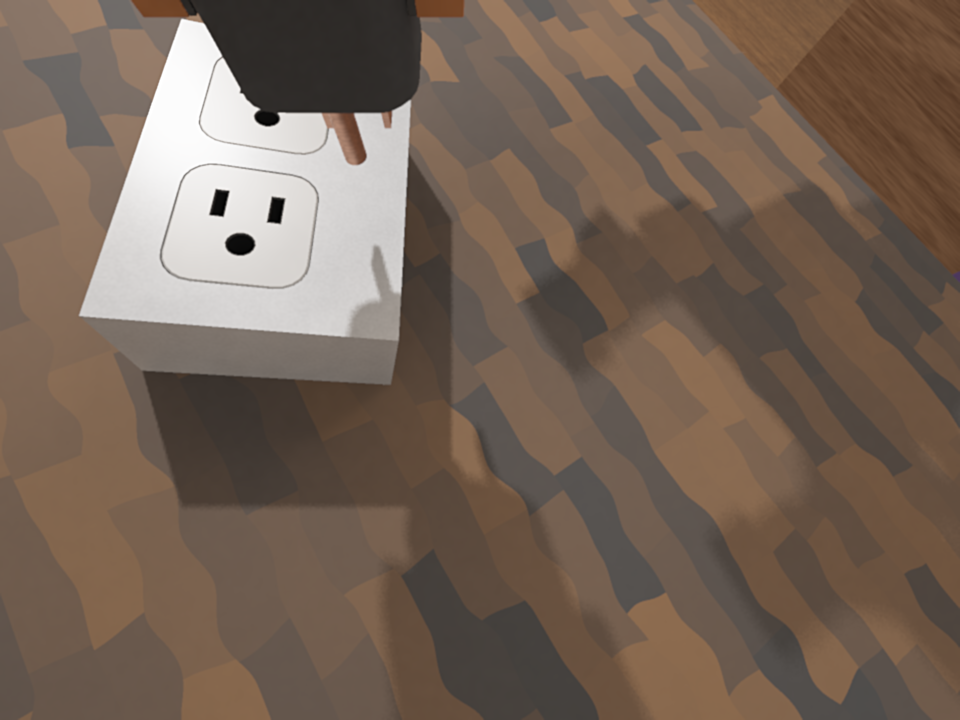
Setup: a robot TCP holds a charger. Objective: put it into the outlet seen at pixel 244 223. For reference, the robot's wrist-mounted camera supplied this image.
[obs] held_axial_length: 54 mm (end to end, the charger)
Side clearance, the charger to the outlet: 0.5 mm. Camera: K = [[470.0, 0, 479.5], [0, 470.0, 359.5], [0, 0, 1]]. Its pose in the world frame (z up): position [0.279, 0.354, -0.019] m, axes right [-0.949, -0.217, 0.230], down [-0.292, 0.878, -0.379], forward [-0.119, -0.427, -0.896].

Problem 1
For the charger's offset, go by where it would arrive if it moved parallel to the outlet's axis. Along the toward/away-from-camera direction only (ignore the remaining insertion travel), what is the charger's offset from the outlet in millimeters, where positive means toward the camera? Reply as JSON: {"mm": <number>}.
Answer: {"mm": -5.2}

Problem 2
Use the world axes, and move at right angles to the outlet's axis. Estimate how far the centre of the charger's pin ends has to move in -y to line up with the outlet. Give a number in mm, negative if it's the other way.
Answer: -17.5

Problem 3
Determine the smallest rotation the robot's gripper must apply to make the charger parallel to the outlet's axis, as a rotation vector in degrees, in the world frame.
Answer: [7, -12, 0]

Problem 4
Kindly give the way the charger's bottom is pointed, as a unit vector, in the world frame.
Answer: [-0.21, -0.12, -0.97]

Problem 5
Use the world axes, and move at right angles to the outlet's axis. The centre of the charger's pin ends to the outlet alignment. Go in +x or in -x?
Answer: +x

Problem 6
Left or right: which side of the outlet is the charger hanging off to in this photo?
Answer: right

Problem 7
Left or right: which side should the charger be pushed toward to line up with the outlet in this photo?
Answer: left

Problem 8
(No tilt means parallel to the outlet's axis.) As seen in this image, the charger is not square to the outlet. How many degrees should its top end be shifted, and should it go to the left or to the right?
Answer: 14 degrees, to the right

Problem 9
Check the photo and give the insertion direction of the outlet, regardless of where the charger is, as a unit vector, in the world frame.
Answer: [0.00, 0.00, -1.00]
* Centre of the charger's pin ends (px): (358, 136)
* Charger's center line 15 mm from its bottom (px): (339, 75)
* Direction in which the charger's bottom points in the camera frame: [0.00, 0.32, 0.95]
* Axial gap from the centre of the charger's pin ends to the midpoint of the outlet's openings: 20.6 mm
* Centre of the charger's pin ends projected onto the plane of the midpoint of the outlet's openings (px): (359, 200)
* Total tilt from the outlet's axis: 14°
